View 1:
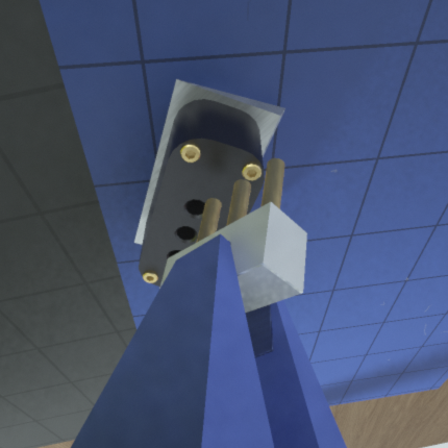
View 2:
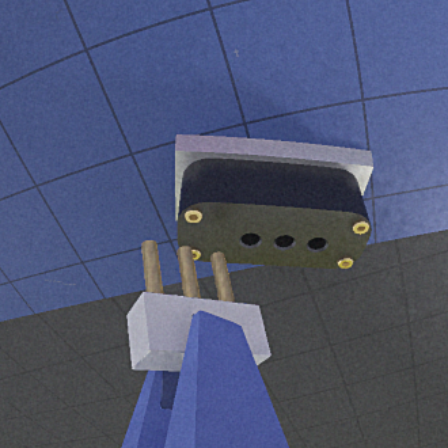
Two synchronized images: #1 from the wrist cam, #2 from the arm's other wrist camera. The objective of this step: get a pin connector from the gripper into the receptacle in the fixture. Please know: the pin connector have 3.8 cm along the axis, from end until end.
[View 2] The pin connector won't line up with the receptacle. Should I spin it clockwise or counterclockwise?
Spin it 26° counterclockwise.

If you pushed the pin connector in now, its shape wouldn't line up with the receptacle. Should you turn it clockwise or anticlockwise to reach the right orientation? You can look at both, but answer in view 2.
Turn it anticlockwise.

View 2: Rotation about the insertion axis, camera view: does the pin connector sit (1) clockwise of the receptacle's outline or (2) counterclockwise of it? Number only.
1

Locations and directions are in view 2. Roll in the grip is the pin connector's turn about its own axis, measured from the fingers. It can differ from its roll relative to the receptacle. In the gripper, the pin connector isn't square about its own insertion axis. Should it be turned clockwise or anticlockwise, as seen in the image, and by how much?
clockwise, 6°

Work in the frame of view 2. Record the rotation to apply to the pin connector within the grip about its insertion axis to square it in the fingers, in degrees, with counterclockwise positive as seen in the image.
-6°

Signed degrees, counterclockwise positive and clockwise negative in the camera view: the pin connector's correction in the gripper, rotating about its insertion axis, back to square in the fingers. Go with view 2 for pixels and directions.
-6°

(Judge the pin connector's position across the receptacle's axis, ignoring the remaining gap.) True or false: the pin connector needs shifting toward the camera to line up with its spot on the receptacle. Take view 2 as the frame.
False

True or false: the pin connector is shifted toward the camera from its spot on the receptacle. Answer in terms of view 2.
True

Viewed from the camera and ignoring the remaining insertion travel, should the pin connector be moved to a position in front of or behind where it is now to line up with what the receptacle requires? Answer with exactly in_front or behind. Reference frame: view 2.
behind

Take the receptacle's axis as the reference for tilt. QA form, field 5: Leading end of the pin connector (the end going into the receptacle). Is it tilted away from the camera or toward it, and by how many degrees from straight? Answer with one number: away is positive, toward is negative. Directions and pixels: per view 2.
-6°

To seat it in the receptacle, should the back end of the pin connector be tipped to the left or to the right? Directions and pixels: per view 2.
left

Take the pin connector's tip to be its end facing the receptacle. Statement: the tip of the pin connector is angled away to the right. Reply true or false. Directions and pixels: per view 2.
false

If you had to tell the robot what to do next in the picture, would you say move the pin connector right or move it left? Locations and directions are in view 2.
I'd say move it right.

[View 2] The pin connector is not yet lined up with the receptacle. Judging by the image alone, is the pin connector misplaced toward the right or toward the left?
Toward the left
